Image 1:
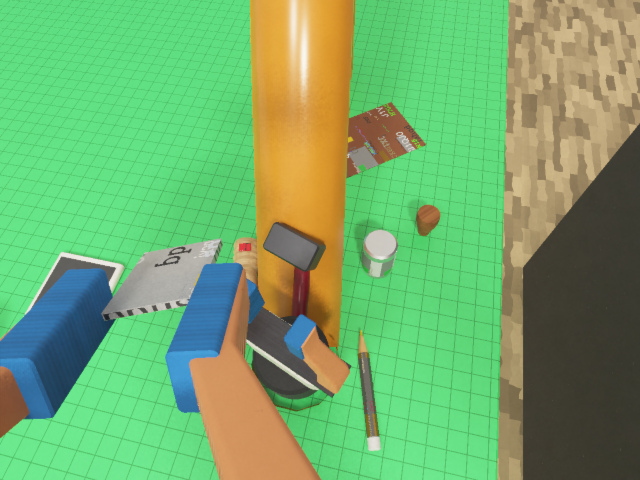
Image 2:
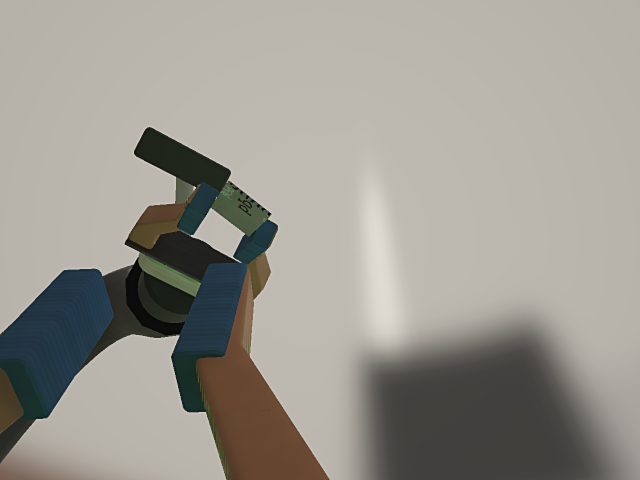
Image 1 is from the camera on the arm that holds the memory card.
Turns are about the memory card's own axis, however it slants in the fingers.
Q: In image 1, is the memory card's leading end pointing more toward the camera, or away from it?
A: Away

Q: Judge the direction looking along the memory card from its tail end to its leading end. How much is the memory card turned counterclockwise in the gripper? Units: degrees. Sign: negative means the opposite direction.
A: 9
